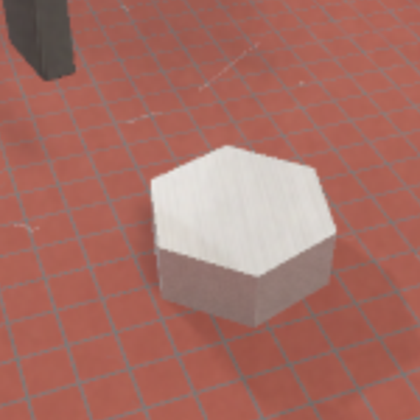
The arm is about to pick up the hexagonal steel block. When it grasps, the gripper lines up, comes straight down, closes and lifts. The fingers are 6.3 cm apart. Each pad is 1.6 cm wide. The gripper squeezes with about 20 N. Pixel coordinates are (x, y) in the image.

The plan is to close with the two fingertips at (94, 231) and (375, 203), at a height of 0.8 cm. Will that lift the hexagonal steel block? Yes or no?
Yes
